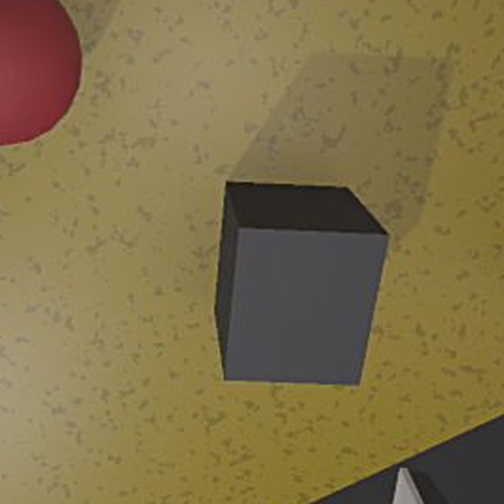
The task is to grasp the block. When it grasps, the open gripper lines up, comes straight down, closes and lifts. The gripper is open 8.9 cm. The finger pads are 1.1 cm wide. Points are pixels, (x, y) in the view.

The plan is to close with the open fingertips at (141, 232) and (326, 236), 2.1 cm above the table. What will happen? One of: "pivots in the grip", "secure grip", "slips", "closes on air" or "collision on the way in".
collision on the way in
